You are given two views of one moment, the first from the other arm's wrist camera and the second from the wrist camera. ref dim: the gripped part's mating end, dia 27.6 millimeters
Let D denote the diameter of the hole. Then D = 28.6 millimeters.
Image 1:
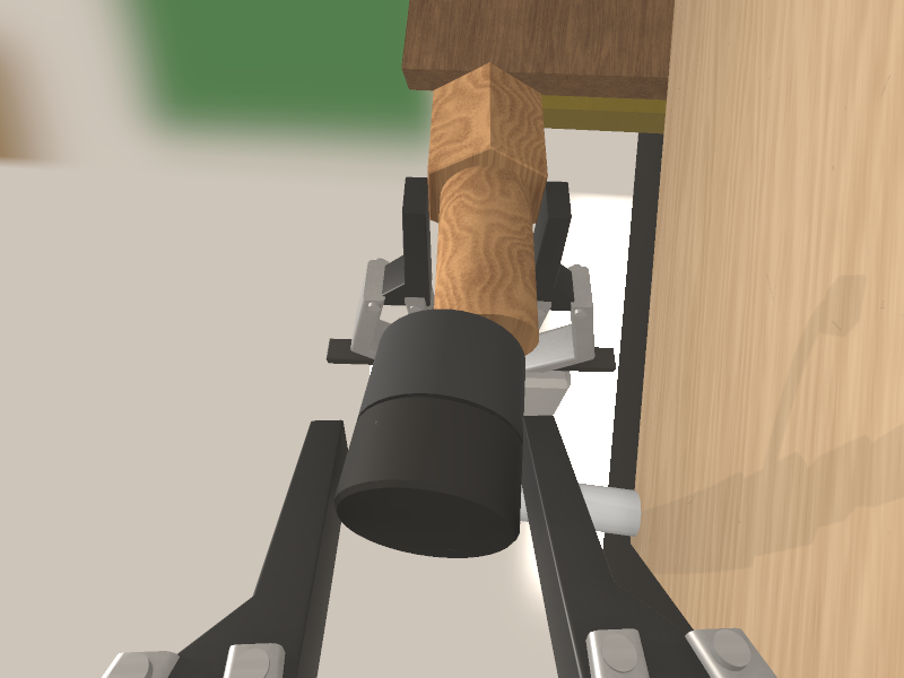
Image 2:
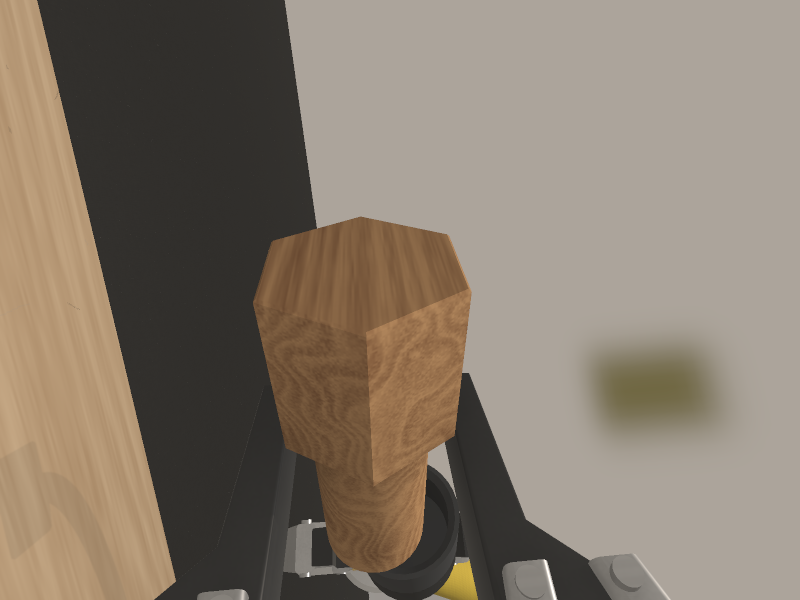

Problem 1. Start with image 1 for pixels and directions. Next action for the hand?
Swing the gripped part's back end 6° right and 13° away from the camera, pivoting on its tip. Shift the gripped part 7.8 mm left and 3.9 mm towards the camera. Then push it straight in.
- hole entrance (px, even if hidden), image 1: (451, 360)
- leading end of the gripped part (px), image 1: (485, 341)
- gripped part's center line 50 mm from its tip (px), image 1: (485, 196)
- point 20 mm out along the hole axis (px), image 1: (460, 302)
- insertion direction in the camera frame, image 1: [-0.12, 0.75, -0.65]
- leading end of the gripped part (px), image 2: (375, 521)
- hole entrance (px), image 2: (402, 514)
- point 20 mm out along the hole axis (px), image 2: (397, 492)
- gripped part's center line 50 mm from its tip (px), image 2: (369, 402)
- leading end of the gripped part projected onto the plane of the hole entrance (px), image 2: (379, 531)
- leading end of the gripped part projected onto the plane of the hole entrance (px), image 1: (481, 374)
